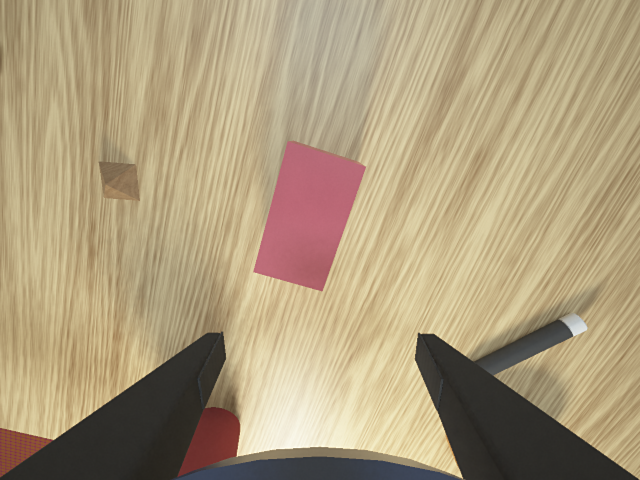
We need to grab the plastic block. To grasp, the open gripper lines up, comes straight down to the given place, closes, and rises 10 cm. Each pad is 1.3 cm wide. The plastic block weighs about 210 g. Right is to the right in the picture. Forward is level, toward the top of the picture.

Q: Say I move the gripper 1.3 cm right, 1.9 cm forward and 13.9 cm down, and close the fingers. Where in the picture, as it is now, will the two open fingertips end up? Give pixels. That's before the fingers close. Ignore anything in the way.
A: (290, 214) and (383, 214)

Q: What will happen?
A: A finger hits the plastic block on the way in.

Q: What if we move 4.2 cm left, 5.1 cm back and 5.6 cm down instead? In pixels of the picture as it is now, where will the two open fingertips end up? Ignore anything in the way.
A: (193, 356) and (314, 356)

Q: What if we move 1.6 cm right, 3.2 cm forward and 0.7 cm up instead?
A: (257, 279) and (480, 280)

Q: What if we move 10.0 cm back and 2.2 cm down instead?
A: (254, 468) and (386, 469)

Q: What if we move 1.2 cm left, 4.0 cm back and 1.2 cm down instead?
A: (216, 400) and (375, 401)

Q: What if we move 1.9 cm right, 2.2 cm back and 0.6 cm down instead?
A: (277, 378) and (450, 379)

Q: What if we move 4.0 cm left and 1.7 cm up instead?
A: (91, 376) and (312, 377)

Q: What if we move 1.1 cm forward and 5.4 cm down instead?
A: (252, 264) and (389, 264)

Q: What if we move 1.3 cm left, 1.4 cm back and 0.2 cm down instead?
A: (198, 369) and (379, 370)
